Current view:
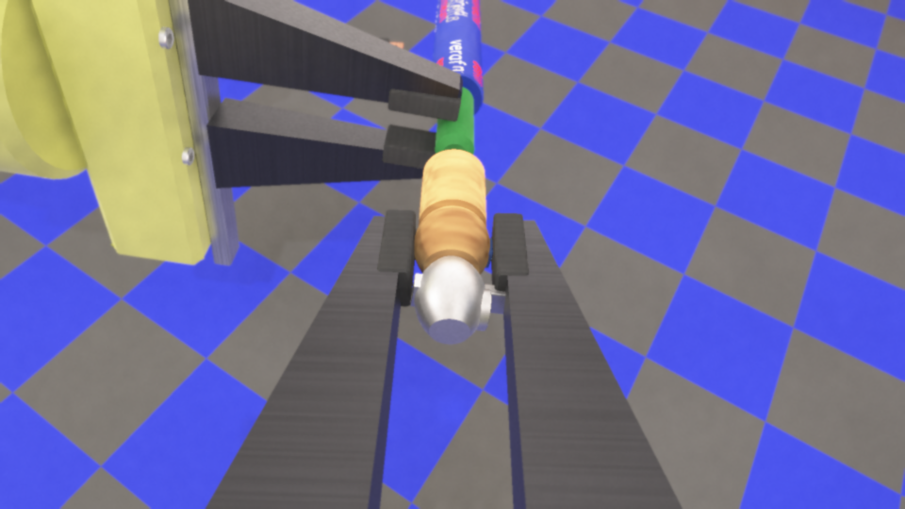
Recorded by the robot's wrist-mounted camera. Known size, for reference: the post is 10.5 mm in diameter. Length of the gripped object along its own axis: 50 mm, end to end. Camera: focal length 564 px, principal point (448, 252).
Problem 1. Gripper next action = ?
It's lined up and straight, so guide it straight on.
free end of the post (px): (454, 154)
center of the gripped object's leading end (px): (454, 174)
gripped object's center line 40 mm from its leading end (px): (450, 293)
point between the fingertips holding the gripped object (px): (453, 229)
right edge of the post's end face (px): (466, 154)
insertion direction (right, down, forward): [0.02, -0.70, 0.71]
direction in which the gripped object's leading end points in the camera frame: [0.02, -0.70, 0.71]
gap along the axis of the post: 8.9 mm
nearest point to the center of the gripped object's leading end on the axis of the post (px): (454, 174)
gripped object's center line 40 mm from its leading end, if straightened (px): (450, 293)
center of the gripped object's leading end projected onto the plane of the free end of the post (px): (454, 154)
